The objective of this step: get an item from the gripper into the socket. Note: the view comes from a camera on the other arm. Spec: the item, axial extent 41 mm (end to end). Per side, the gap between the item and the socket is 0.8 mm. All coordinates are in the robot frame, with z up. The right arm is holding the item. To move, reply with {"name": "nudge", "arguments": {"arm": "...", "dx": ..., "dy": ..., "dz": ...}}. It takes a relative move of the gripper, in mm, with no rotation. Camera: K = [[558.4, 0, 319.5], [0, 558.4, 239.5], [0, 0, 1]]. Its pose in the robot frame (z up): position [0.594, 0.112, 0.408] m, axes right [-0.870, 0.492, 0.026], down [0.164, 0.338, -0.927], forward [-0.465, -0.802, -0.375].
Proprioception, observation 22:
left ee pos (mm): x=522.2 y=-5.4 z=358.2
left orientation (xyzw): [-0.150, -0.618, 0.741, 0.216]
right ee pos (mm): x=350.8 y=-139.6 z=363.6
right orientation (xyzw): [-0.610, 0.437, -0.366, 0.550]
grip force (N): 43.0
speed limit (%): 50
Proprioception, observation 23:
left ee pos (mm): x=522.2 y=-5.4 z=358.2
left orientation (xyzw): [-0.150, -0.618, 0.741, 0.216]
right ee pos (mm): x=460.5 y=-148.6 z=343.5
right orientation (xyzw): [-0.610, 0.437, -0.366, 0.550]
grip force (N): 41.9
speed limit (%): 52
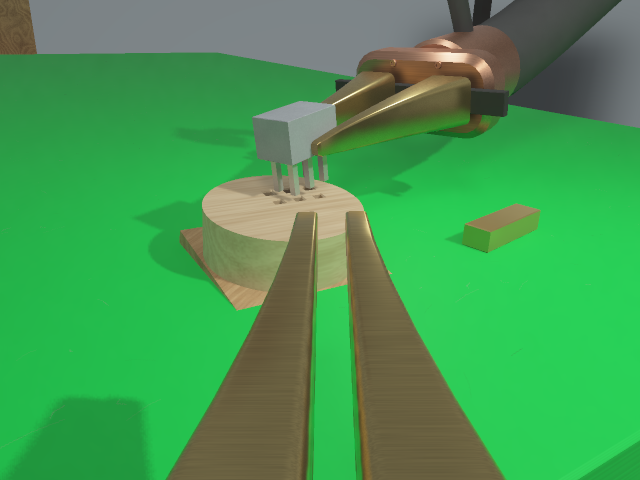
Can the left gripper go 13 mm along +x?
{"name": "nudge", "arguments": {"arm": "left", "dx": 13.0, "dy": 0.0, "dz": 0.0}}
